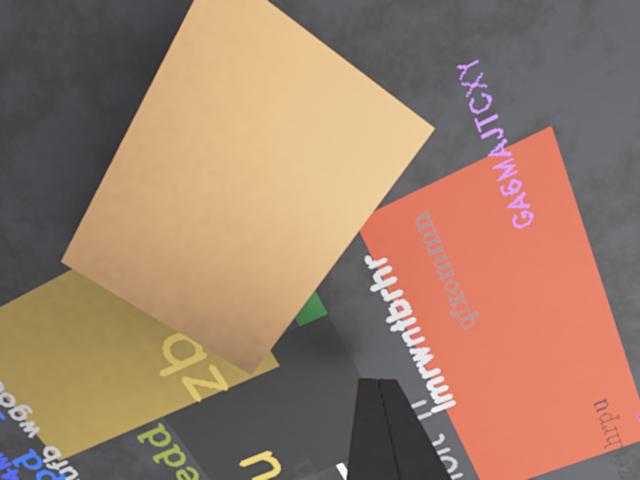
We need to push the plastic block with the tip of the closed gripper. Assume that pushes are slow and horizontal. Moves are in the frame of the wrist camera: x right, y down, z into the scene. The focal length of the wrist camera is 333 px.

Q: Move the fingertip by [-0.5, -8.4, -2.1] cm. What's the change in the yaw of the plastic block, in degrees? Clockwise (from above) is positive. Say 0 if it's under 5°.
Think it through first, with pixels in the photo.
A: The push goes from [376, 389] to [371, 127].
In the photo, it goes mostly up.
The center of mass is at [250, 192].
The push's line passes right of the center of mass.
Pushing up, right of the center of mass, turns it counterclockwise.
Answer: -23
